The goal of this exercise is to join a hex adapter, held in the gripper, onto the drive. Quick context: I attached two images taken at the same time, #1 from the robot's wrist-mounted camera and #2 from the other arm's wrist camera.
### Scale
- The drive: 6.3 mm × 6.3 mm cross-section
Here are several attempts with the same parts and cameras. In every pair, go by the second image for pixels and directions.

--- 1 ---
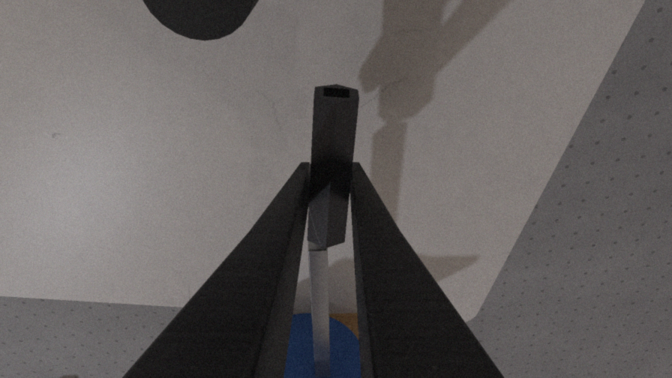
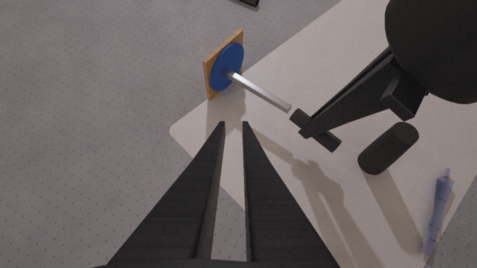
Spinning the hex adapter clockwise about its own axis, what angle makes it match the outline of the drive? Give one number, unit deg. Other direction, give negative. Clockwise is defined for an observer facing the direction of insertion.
-2
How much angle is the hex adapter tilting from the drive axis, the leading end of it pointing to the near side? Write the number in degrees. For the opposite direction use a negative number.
3
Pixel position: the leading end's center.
x=293, y=113
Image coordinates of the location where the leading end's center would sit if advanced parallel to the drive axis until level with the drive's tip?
x=288, y=110

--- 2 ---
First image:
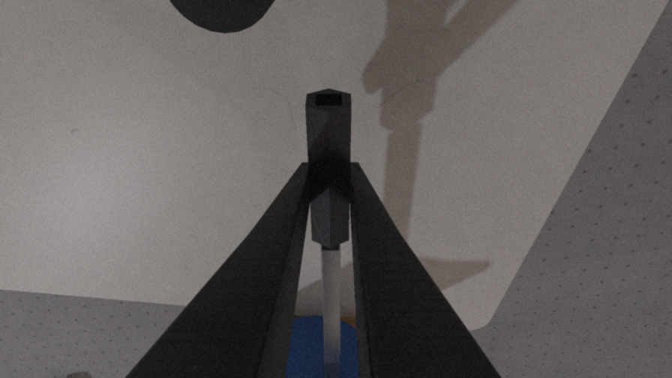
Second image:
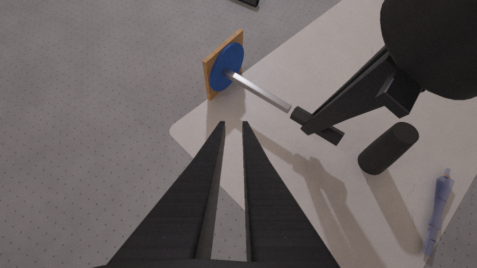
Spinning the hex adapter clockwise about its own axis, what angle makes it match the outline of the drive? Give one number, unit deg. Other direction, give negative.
0
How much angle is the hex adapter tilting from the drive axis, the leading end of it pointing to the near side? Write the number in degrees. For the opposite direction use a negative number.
0
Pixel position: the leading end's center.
x=293, y=111
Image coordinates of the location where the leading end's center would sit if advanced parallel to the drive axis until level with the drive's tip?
x=289, y=109

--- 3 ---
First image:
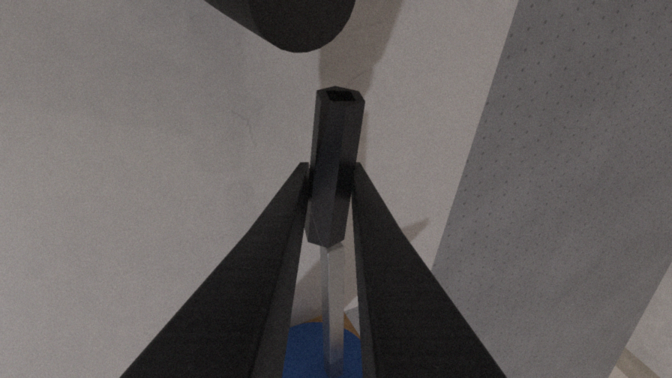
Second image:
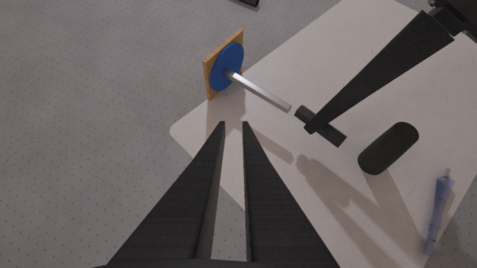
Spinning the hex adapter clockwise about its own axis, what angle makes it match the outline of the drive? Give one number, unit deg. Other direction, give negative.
-16
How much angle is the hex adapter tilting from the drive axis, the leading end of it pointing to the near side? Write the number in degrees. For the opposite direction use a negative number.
-4
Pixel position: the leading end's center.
x=298, y=110
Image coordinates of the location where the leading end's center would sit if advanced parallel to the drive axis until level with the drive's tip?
x=292, y=106

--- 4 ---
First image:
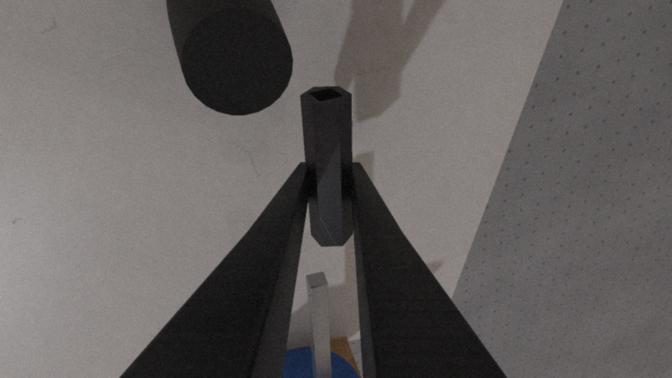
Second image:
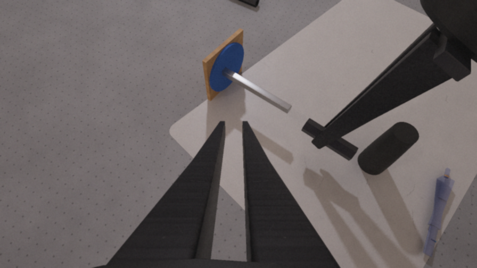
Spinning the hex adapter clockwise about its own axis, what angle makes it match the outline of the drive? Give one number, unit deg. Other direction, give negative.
13
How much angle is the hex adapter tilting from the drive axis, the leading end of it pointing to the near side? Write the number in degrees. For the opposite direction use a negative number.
2
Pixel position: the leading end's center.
x=305, y=124
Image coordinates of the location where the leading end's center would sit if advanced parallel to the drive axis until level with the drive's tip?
x=286, y=113

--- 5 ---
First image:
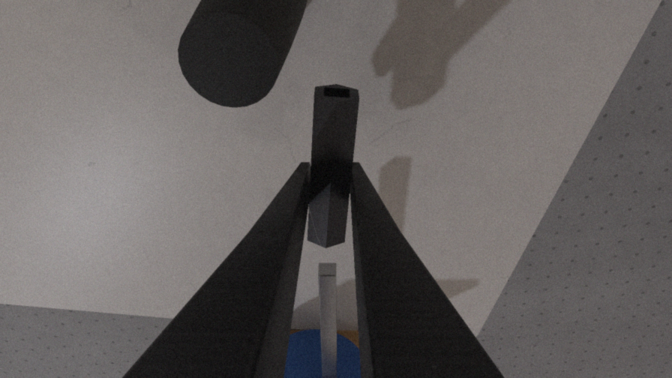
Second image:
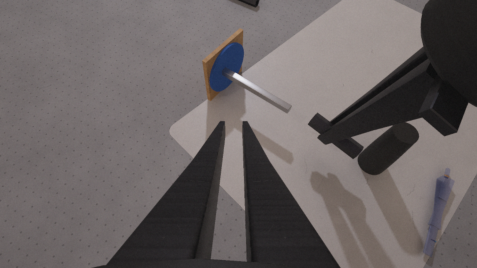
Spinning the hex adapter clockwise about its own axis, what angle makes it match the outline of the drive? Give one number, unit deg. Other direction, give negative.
0
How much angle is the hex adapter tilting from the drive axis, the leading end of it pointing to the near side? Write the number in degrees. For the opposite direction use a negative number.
2
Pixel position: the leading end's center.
x=312, y=118
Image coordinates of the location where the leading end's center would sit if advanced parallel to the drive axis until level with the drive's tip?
x=290, y=105
